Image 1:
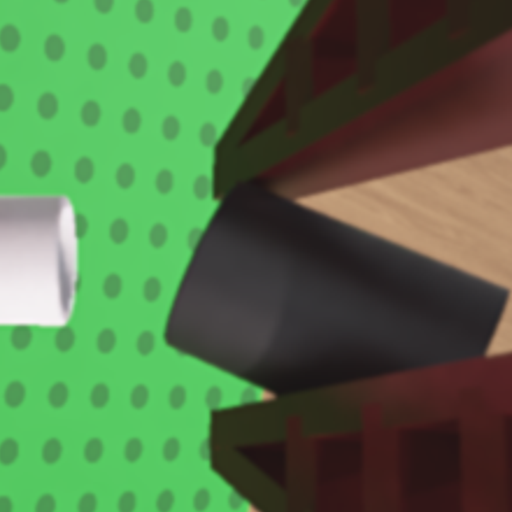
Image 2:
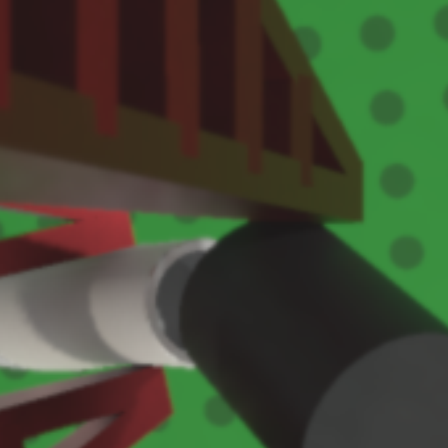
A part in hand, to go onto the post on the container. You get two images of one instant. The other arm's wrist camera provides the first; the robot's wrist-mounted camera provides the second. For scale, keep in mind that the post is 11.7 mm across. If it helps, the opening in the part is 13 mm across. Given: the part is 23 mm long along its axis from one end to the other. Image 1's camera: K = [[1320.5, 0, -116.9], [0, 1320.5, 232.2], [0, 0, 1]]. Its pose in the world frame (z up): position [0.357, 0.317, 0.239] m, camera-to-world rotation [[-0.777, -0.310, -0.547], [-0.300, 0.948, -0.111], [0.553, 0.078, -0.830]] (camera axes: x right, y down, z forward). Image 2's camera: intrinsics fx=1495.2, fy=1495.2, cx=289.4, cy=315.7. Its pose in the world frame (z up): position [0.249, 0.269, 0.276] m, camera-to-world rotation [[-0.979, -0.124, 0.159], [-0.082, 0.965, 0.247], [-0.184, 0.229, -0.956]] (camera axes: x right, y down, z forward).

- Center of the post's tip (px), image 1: [66, 260]
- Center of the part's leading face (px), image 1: [201, 262]
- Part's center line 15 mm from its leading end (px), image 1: [367, 334]
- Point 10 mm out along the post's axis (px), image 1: [179, 260]
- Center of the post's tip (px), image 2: [204, 303]
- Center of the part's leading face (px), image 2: [267, 302]
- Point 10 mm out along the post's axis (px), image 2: [252, 302]
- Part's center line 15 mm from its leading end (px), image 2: [349, 383]
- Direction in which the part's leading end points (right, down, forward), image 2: [-0.42, -0.41, 0.81]
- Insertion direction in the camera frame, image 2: [-0.46, 0.00, 0.89]
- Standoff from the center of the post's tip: 11.9 mm
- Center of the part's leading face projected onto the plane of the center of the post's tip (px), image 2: [208, 303]
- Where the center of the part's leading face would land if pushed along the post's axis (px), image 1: [67, 261]
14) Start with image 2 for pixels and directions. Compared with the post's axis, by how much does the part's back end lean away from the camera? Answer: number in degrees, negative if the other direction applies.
0
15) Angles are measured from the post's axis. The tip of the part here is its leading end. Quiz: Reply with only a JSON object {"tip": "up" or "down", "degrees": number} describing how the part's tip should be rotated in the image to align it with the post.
{"tip": "down", "degrees": 24}
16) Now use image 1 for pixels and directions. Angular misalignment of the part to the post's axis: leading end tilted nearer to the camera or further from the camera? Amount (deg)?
5 degrees further
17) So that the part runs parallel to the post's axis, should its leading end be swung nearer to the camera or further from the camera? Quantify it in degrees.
5 degrees nearer
